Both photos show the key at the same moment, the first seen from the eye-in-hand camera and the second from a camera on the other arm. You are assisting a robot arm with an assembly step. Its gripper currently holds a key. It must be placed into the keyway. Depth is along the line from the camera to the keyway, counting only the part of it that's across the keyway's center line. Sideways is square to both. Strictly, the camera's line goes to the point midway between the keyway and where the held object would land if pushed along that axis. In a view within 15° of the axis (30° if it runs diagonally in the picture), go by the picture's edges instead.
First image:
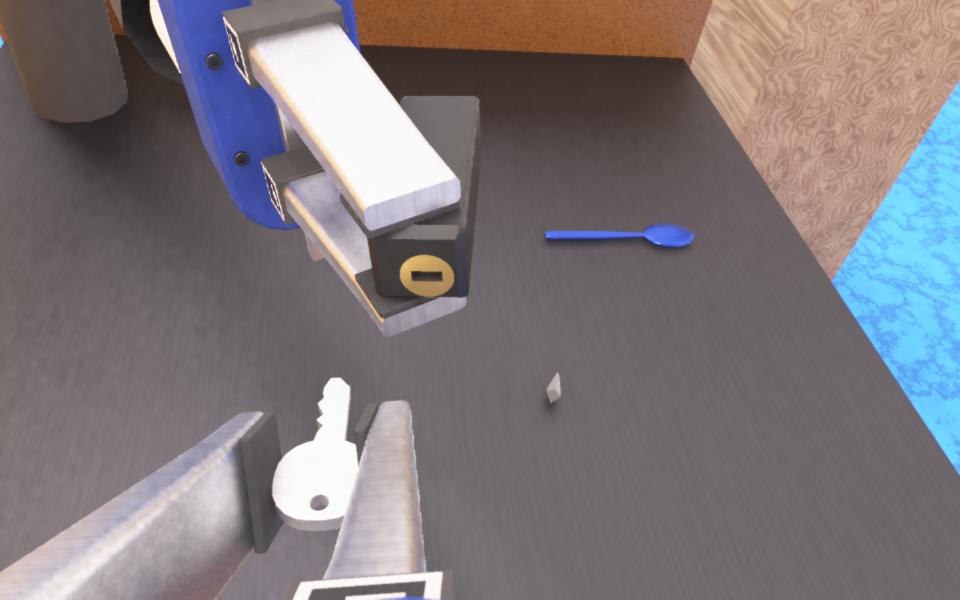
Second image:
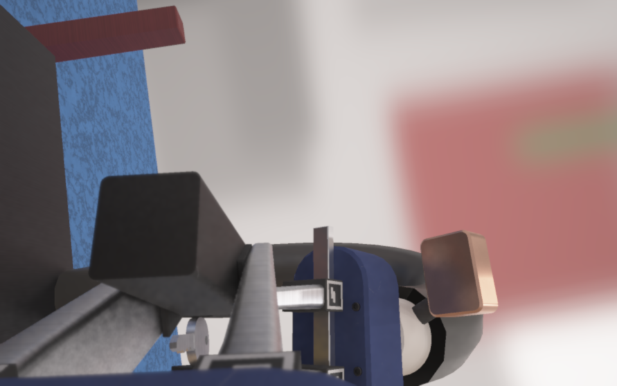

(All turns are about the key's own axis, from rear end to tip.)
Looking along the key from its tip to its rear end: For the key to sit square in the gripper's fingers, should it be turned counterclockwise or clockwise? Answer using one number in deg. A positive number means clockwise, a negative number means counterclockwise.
6.1
